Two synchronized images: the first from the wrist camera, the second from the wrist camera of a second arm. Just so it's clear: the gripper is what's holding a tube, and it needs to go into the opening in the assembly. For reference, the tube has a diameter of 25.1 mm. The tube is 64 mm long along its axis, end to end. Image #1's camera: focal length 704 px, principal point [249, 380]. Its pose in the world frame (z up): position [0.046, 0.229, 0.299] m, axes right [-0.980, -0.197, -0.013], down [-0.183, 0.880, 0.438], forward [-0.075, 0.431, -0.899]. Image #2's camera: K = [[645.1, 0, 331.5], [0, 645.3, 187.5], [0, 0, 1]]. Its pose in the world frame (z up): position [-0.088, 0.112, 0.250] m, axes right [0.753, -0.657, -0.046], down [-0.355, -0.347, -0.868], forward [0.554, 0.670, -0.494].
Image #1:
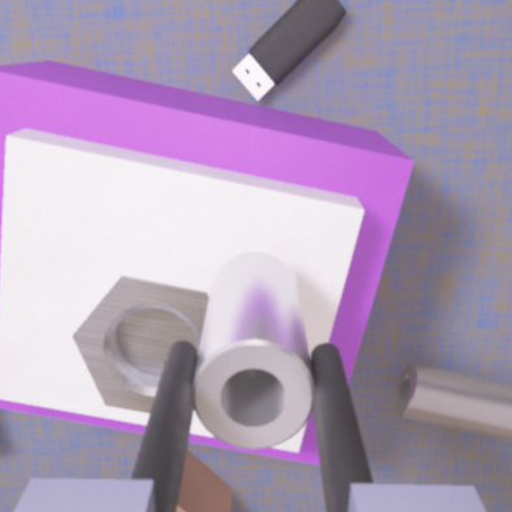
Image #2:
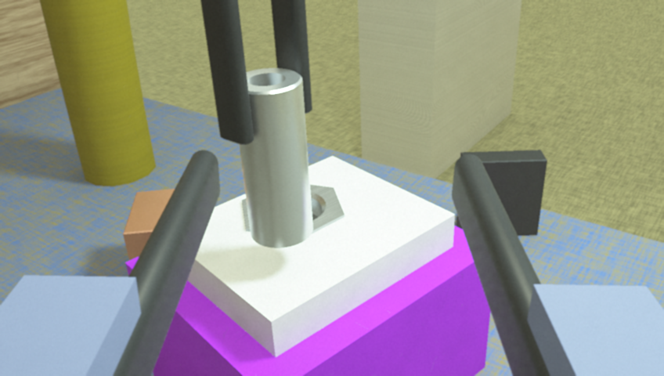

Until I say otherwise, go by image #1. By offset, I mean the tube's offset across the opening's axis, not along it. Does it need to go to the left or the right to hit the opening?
left
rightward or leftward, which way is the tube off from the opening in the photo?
rightward
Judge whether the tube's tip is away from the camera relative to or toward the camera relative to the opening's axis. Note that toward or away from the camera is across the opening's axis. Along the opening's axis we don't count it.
toward
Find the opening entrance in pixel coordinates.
[153, 351]
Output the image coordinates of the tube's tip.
[255, 295]
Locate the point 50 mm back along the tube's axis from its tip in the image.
[253, 369]
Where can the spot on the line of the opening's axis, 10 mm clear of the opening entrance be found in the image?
[149, 364]
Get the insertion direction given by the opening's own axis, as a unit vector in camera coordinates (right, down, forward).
[0.01, -0.44, 0.90]
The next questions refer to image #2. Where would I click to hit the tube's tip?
[281, 230]
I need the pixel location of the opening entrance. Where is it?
[291, 207]
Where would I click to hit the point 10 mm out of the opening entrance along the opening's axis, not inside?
[290, 188]
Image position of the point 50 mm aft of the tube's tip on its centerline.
[270, 115]
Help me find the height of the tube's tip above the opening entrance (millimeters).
13.3 mm
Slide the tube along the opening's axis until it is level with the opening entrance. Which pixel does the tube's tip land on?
[284, 257]
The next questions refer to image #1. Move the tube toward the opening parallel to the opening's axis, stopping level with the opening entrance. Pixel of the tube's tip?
[255, 280]
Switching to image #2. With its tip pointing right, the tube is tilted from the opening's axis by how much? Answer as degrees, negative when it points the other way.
0.0
